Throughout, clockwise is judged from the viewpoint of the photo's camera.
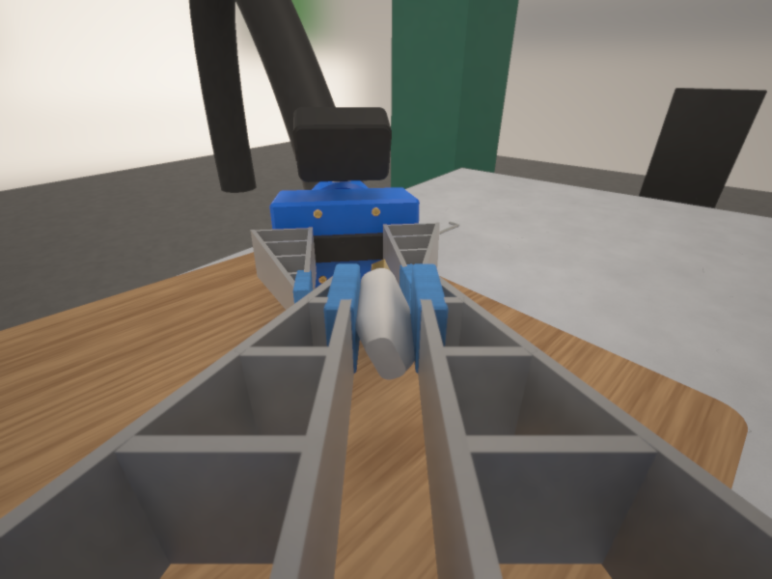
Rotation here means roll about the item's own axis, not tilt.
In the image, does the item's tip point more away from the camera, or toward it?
Away

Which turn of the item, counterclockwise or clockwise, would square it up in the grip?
Clockwise

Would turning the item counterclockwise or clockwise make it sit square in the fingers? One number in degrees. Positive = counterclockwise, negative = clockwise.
-24
